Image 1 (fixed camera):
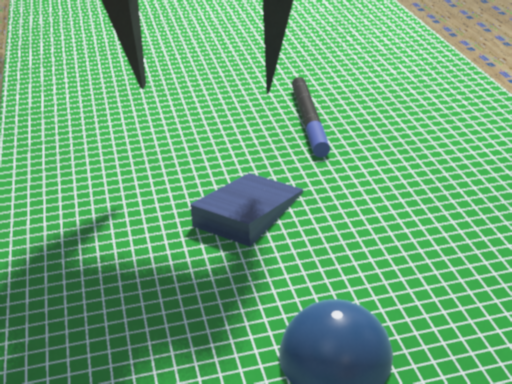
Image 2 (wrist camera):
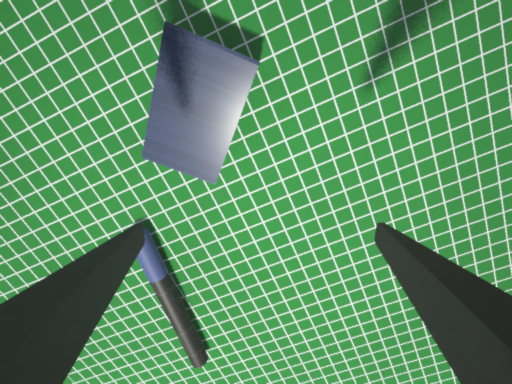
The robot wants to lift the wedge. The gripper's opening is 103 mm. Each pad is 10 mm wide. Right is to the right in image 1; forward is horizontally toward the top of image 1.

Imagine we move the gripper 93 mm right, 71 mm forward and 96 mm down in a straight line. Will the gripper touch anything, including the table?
Yes.
